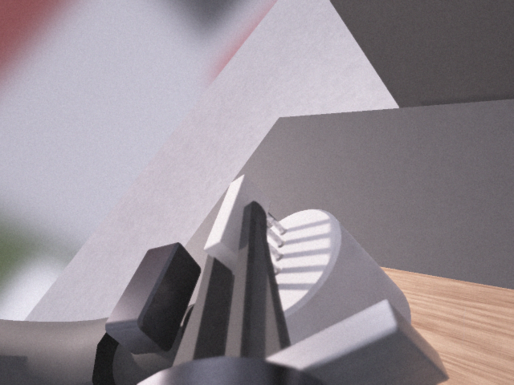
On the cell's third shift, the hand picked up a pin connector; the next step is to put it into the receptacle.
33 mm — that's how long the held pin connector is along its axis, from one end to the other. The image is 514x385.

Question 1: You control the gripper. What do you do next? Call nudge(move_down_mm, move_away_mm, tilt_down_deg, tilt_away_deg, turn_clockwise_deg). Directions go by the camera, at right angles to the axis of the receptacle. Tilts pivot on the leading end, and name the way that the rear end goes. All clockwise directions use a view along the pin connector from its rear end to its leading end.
nudge(0.0, 0.0, 0, 0, 0)
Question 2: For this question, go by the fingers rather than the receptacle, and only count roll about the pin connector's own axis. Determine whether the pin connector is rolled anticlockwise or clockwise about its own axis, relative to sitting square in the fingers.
clockwise
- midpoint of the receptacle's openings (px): (279, 256)
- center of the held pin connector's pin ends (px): (278, 255)
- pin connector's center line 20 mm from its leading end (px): (247, 228)
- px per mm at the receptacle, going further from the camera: 1.2
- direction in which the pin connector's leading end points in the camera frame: [0.65, 0.64, 0.41]
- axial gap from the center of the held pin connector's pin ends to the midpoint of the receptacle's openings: 0.9 mm
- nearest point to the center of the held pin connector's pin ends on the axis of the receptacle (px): (278, 255)
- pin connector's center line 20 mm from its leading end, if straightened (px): (247, 228)
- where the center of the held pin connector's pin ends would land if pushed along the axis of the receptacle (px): (279, 256)
